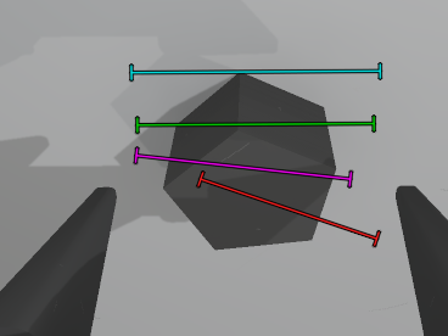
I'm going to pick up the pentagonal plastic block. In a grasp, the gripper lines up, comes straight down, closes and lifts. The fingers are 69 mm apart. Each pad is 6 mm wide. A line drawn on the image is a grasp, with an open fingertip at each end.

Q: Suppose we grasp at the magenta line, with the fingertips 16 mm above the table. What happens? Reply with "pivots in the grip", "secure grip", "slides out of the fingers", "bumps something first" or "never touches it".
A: secure grip
